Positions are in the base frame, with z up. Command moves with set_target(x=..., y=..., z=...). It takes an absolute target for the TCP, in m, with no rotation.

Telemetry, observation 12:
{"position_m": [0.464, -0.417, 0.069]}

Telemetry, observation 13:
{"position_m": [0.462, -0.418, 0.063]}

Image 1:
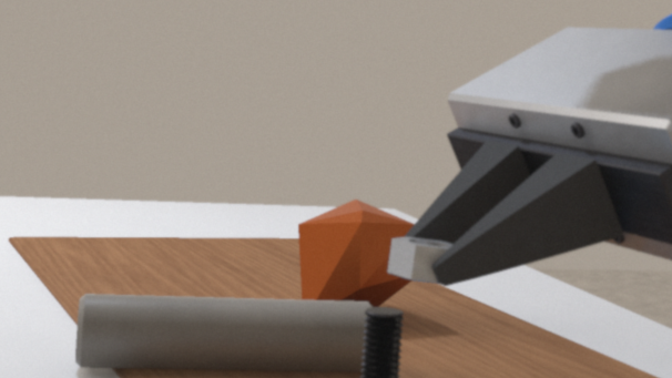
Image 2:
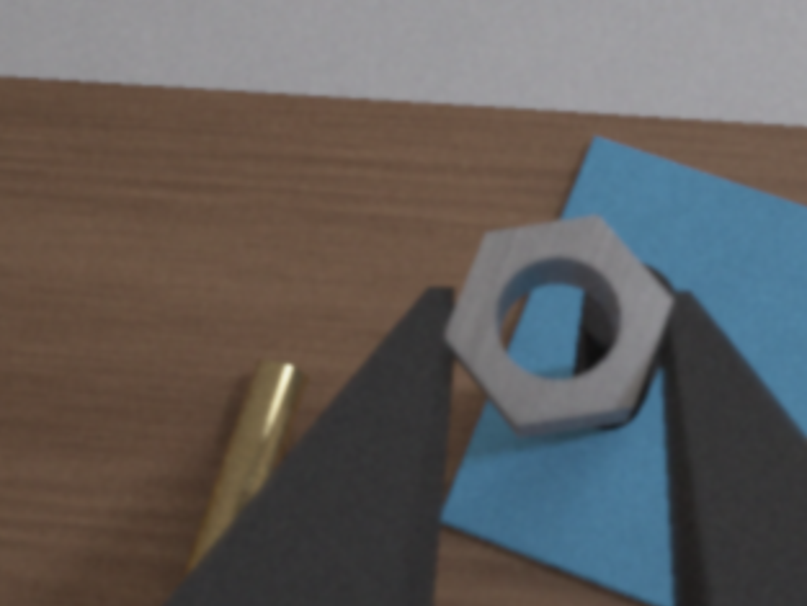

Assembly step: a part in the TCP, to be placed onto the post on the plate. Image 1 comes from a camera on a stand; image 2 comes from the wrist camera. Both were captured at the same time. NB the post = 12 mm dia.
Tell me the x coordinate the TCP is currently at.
0.462

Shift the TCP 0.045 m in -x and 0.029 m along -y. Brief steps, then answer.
Now at [0.462, -0.418, 0.063]
Move by [-0.045, -0.029, 0.000]
x: 0.462 - 0.045 = 0.417
y: -0.418 - 0.029 = -0.447
z: 0.063 + 0.000 = 0.063
Final answer: set_target(x=0.417, y=-0.447, z=0.063)
